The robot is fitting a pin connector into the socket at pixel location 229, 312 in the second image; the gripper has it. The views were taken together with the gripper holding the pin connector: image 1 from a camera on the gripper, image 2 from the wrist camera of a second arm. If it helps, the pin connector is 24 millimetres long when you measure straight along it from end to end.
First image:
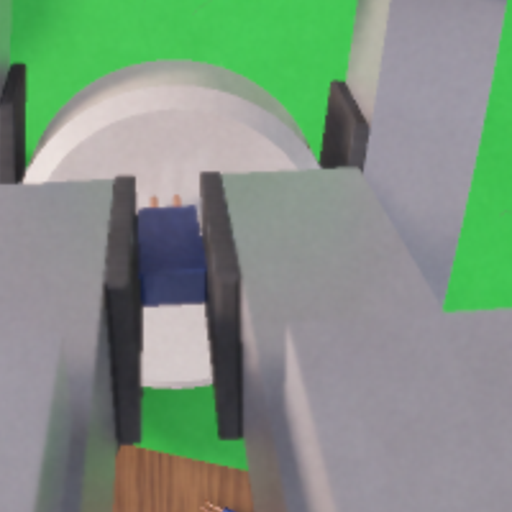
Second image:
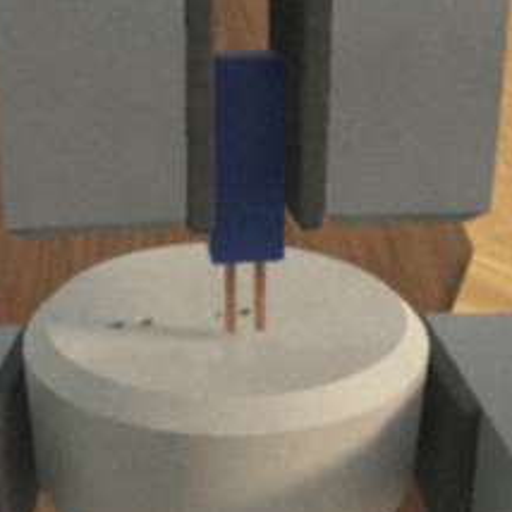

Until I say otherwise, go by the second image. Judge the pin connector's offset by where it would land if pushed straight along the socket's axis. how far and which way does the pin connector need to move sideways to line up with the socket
1.5 mm left
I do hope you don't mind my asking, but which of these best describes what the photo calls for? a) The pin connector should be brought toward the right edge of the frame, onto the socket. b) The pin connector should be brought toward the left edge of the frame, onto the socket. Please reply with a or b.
b
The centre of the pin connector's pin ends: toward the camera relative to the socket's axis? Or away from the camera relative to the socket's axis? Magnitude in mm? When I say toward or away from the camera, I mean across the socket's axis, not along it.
5.4 mm toward
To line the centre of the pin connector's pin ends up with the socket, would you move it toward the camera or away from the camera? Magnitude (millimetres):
5.4 mm away
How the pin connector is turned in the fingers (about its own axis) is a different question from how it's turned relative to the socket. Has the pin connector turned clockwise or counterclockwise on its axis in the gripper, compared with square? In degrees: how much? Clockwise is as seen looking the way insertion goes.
0.0°
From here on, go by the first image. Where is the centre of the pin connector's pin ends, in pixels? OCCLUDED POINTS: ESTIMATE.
(165, 199)
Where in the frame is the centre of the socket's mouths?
(173, 242)
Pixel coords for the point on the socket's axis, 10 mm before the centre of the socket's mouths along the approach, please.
(175, 277)
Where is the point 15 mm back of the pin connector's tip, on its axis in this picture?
(170, 250)
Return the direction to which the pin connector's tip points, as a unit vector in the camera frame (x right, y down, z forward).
[-0.02, -0.36, 0.93]
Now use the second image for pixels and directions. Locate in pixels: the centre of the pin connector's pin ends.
(245, 329)
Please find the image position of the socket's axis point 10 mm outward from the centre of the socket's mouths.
(229, 211)
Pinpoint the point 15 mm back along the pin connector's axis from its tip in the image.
(244, 165)
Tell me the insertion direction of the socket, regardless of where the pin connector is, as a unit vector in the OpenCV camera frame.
[0.00, 0.87, 0.49]
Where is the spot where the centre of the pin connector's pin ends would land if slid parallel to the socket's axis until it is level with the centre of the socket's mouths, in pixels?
(245, 339)
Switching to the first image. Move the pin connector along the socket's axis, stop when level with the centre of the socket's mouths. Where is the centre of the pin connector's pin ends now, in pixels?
(165, 196)
